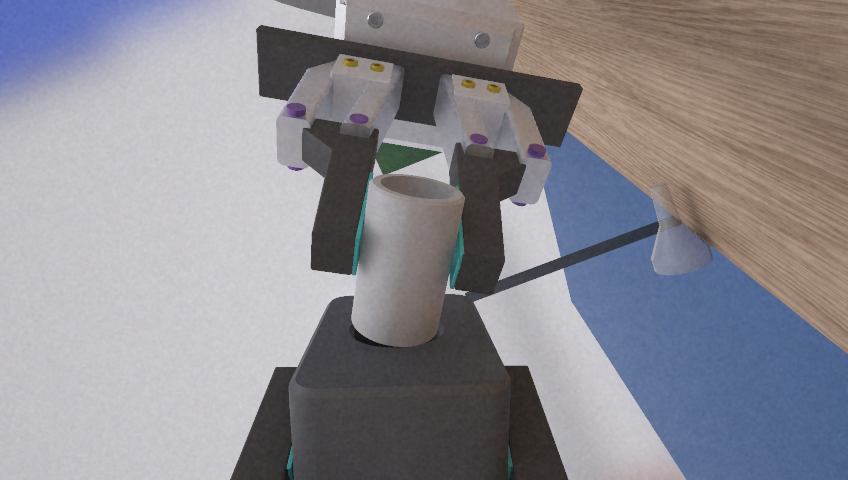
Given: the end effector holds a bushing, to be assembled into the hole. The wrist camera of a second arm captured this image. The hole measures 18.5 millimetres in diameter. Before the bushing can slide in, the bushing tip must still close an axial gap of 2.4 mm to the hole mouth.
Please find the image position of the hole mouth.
[396, 327]
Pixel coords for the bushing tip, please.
[394, 321]
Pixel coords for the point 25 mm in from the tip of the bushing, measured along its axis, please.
[414, 208]
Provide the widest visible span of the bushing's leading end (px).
87 px
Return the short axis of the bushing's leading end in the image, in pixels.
46 px
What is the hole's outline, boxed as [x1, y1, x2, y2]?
[353, 313, 439, 345]
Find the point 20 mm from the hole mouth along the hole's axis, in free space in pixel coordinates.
[395, 236]
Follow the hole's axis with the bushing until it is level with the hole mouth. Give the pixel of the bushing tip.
[395, 332]
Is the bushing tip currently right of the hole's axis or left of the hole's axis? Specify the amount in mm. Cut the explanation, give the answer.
left, 0.4 mm
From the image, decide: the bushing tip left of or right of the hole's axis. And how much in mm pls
left, 0.4 mm
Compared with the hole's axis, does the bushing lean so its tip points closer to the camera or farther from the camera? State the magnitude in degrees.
farther, 11 degrees
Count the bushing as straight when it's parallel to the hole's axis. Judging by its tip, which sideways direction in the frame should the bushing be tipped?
Right
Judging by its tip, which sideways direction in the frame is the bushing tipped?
Left
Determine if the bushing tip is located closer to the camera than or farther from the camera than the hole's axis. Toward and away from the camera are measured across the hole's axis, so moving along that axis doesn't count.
closer
